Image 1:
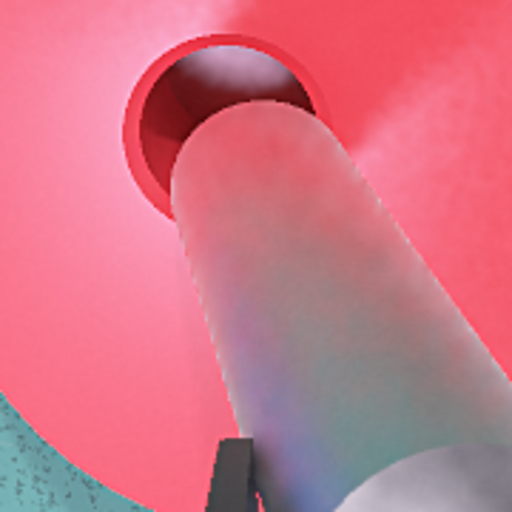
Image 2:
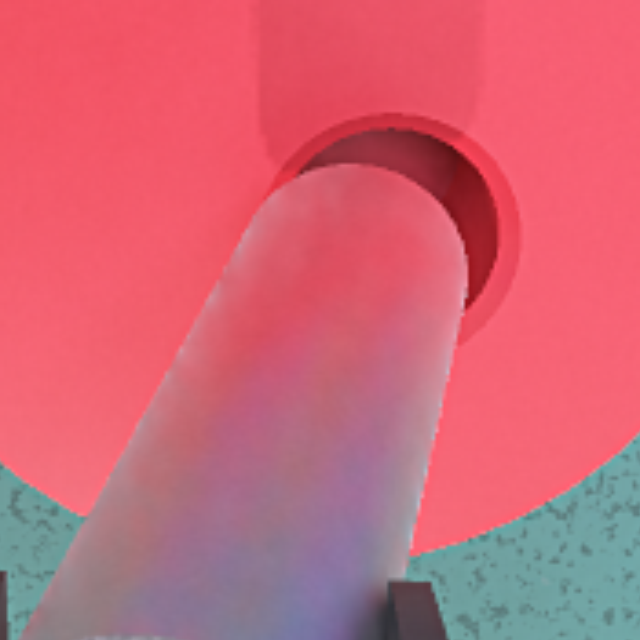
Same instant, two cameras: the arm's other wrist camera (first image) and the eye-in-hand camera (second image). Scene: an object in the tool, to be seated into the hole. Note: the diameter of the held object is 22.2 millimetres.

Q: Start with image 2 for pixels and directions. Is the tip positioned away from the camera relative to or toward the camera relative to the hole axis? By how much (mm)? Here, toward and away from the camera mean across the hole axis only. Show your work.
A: Image 2: tip at [351, 275], hole at [387, 243]
Image 1: tip at [261, 190], hole at [227, 137]
Let g be the gap along the axis, d the offset away from image 2's camera, and s the offset to the right in image 2
s ≈ -4.2 mm
In image 2 it looks 2.1 mm out along the axis: 0.28 g + 0.96 d + 0.03 s = 2.1
In image 1 it looks 5.6 mm out along the axis: 0.27 g - 0.85 d + 0.46 s = 5.6
Solving: g = 18.3 mm, d = -3.0 mm
Answer: toward, 3.0 mm
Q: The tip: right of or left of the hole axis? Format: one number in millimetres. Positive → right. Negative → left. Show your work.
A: Tip at [351, 275], hole at [387, 243]
Gap along the axis ≈ 18.6 mm
Pushed straight in, it lands at [342, 226]
Its miss has a component of 40.6 px left
Scale that way ≈ 9.71 px/mm
Offset = 40.6 / 9.71 = 4.2 mm
Answer: -4.2
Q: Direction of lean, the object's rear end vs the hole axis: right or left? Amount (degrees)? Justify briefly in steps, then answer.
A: Tip at [351, 275]
50 mm back along its center line: [280, 464]
If it were straight, that would be at [385, 458]
The difference has a component of 104.6 px left
At about 13.09 px/mm, that's 104.6 / 13.09 = 8.0 mm
Its rear end leans asin(8.0 / 50) = 9° that way, so its tip points right
Answer: left, 9 degrees
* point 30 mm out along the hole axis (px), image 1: [215, 206]
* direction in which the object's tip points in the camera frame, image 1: [-0.17, -0.31, 0.93]
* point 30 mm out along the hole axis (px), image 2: [409, 330]
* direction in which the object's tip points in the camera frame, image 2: [0.22, -0.38, 0.90]
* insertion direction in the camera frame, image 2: [0.06, -0.38, 0.92]
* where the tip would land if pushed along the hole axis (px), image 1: [265, 148]
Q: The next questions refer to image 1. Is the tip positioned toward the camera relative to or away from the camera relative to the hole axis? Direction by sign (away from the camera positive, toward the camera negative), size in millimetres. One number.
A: +0.8
